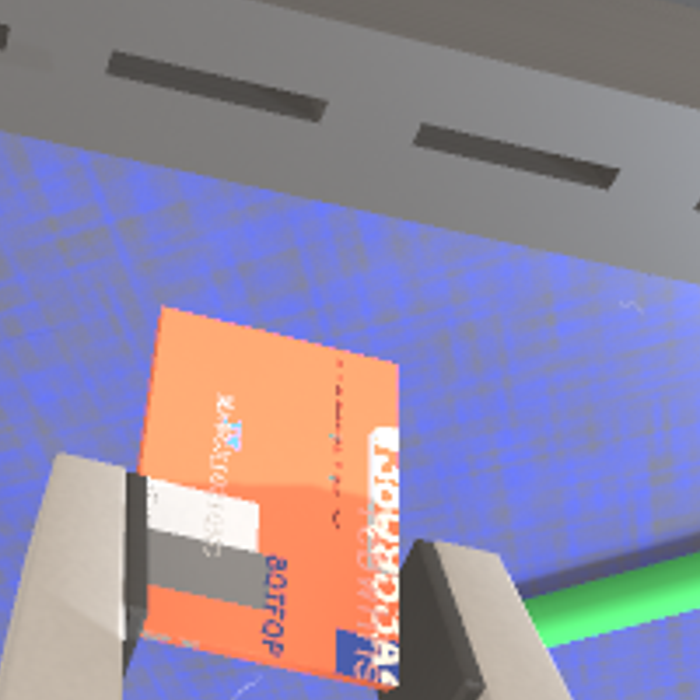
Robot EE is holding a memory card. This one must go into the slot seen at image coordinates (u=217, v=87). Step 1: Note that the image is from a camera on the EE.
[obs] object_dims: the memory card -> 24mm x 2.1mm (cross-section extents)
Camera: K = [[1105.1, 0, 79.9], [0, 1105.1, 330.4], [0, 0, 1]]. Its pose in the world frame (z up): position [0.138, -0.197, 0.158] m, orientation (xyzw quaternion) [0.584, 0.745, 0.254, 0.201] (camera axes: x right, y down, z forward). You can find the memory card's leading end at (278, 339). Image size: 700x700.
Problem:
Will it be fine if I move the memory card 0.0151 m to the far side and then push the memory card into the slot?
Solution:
No. That move goes the wrong way. Swing the memory card's rear end 13° right and 16° to the near side, pivoting on its leading end. Shift the memory card 0.0151 m to the near side. Then push it straight in.
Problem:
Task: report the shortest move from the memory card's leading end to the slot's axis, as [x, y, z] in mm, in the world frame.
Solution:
[-12.9, -7.8, 0.0]
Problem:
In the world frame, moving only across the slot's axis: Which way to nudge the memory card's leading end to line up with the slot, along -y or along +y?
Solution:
-y
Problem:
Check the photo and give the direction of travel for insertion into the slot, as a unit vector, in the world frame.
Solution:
[0.00, 0.00, -1.00]
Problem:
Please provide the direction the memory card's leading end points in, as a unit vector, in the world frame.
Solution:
[-0.34, 0.07, -0.94]
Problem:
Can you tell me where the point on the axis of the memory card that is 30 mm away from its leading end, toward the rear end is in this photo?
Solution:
(258, 635)
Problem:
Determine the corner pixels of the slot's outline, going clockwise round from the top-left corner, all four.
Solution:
(112, 49), (328, 100), (319, 123), (105, 74)
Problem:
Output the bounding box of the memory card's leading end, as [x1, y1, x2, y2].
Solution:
[158, 305, 397, 373]
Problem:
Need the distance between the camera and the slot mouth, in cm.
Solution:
12.5 cm
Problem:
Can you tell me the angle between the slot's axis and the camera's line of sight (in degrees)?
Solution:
26°
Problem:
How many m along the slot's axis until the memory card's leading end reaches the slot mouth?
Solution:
0.0264 m
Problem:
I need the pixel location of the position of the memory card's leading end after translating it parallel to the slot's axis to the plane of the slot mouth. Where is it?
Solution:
(246, 200)
